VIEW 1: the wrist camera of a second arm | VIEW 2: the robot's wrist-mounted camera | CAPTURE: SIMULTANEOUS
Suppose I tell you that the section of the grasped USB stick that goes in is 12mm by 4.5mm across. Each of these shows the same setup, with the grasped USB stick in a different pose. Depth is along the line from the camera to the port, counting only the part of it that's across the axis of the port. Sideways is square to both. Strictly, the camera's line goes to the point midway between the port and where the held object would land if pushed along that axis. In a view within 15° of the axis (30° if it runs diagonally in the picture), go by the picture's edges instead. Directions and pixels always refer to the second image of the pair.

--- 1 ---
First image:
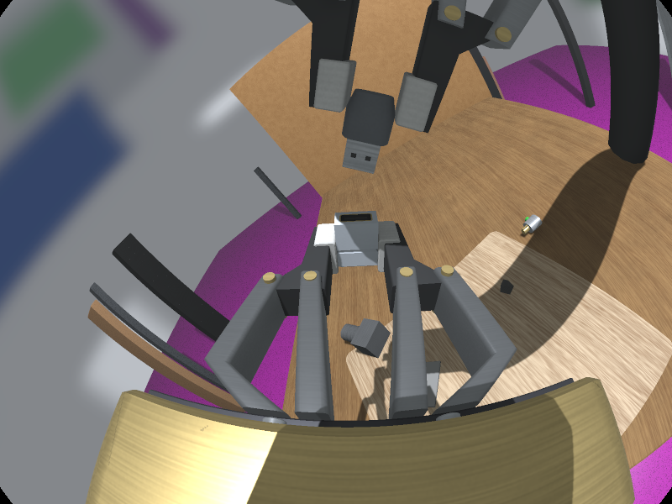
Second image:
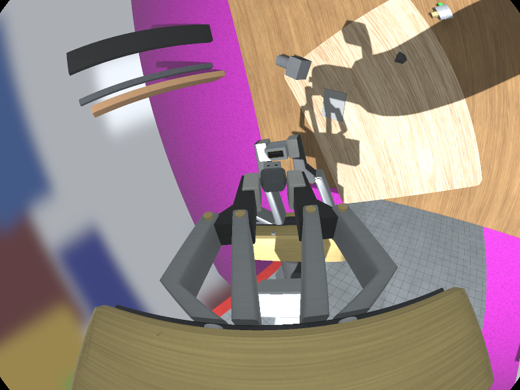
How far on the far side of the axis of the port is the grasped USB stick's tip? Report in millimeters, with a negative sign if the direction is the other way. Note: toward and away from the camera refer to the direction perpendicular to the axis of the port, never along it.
-1.3

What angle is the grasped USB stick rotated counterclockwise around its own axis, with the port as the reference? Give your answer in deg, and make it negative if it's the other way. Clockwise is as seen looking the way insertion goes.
-9

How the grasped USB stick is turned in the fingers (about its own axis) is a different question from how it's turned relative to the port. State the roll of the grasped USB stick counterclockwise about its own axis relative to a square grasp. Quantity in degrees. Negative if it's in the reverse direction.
0

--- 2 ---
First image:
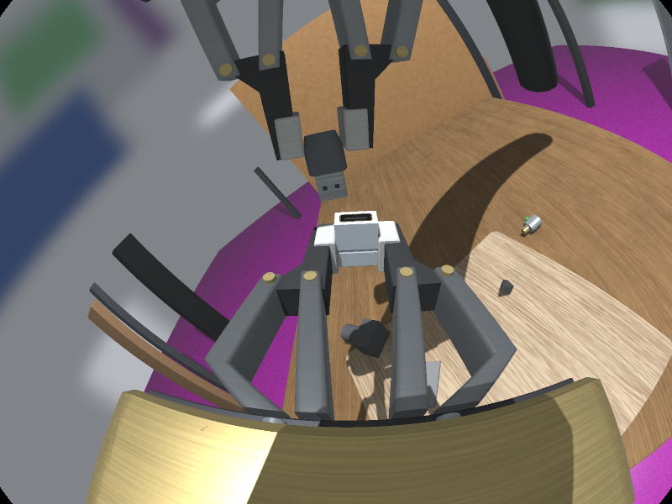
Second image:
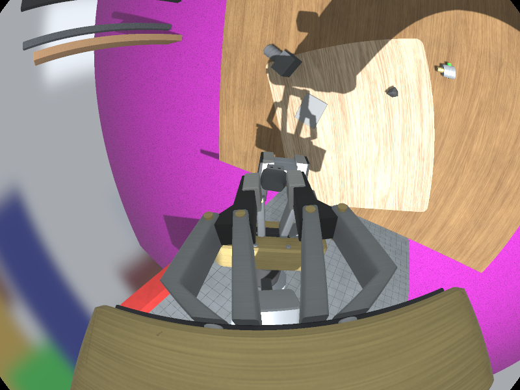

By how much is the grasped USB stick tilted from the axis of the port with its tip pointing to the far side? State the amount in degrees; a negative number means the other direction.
+8

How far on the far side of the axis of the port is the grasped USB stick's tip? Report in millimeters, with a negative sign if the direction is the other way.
-11.7

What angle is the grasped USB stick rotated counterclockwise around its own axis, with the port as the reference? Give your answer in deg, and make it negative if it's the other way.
0

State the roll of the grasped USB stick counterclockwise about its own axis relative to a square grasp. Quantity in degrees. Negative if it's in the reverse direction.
-11

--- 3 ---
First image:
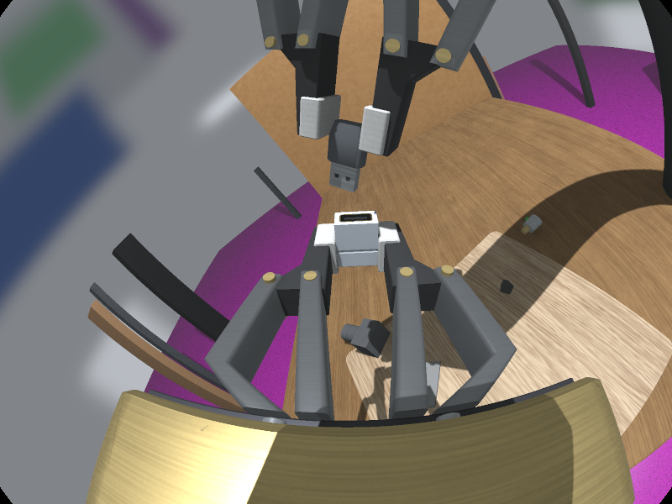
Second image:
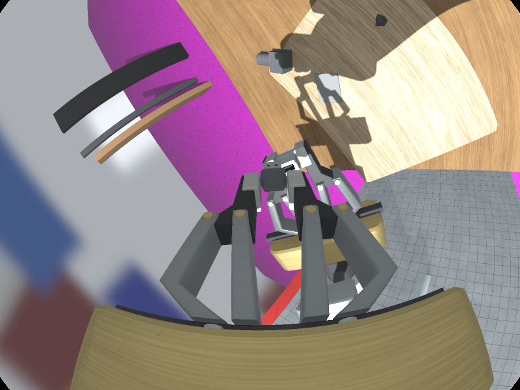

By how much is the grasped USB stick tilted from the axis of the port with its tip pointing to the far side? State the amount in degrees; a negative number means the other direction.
+3

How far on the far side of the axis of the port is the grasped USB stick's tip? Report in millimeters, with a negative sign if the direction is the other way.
-6.0

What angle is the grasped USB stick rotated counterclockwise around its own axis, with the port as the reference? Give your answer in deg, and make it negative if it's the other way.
-25

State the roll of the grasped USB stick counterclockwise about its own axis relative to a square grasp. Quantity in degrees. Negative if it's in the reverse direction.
0

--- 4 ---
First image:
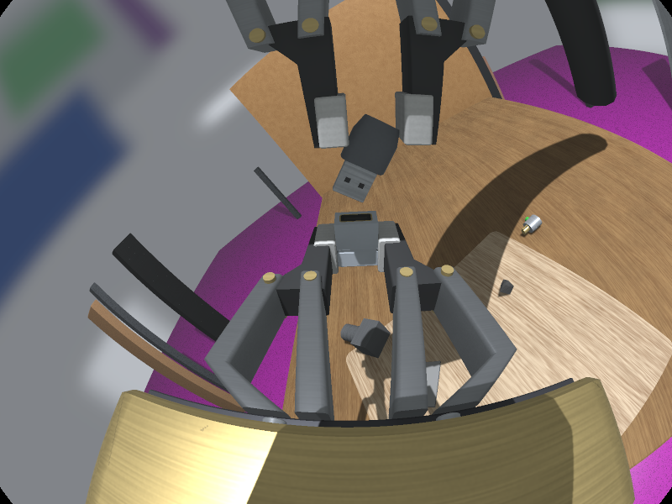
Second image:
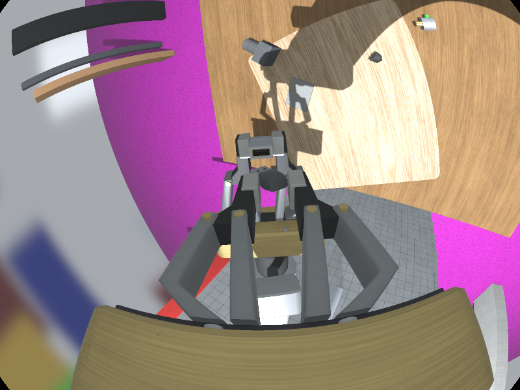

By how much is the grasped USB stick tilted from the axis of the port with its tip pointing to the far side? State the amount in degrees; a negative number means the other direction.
+12

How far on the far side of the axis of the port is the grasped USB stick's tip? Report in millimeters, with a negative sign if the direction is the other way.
+7.7

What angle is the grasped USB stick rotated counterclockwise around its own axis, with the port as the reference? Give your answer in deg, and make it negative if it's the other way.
0

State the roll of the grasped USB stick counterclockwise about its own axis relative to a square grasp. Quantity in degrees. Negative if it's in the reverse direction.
+2

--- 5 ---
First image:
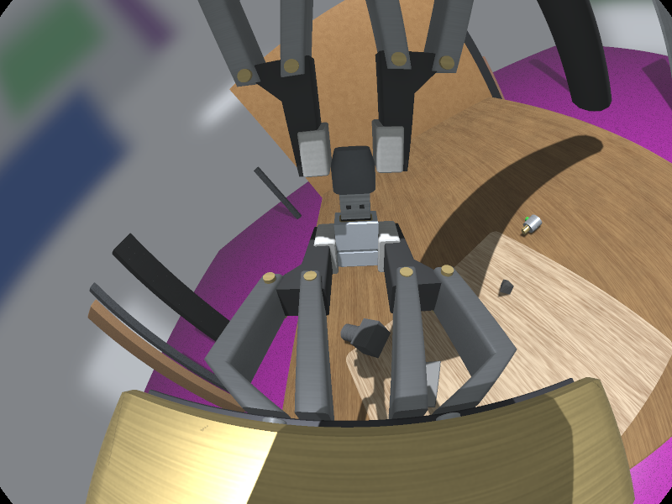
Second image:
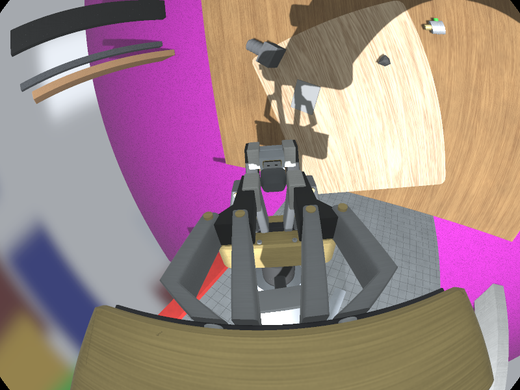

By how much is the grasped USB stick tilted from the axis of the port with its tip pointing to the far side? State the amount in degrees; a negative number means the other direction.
0

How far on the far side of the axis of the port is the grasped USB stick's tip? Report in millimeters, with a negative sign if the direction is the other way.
0.0

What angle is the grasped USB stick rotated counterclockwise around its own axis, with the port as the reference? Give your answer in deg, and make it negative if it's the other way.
0

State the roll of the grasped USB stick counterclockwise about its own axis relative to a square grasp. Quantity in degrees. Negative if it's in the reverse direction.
0
